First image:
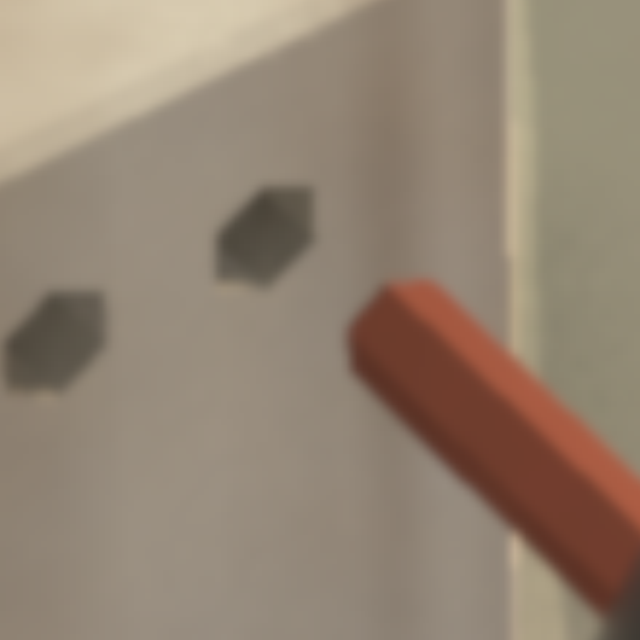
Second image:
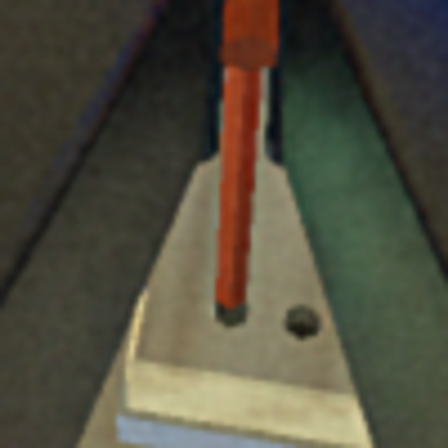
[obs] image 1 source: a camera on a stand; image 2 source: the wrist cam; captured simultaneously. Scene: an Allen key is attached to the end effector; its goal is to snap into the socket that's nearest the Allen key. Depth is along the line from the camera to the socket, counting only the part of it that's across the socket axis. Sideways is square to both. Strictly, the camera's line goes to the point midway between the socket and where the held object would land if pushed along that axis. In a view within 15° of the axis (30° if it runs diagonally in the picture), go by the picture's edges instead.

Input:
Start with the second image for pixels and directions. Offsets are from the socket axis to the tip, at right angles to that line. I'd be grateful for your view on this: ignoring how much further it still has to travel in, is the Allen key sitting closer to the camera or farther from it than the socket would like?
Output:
closer
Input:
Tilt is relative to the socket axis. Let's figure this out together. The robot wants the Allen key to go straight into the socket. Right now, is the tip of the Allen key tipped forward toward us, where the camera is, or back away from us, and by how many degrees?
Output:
Forward toward us, 3 degrees.
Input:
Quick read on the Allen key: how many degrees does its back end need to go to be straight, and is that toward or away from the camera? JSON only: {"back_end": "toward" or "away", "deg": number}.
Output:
{"back_end": "toward", "deg": 3}
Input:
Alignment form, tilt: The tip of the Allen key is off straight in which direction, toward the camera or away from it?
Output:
The tip is off straight by 3° toward the camera.
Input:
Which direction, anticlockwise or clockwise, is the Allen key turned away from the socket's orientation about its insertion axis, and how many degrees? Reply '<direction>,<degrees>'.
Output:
anticlockwise,6
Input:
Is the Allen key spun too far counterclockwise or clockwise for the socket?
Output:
Counterclockwise
